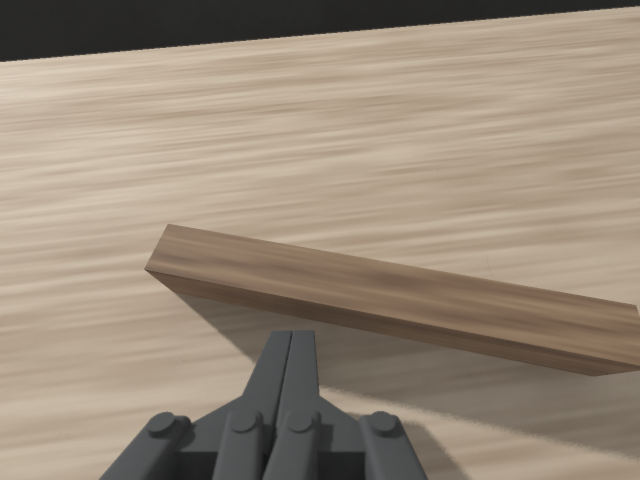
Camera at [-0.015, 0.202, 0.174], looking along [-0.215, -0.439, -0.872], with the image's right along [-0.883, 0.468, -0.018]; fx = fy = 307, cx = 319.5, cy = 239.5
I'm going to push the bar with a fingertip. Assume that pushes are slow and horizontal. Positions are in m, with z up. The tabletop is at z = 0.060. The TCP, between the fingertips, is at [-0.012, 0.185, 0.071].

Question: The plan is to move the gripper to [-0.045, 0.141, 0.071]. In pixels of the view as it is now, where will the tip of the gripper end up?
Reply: [321, 217]

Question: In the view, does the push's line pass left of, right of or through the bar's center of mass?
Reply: Left of it

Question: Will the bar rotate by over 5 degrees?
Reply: Yes.
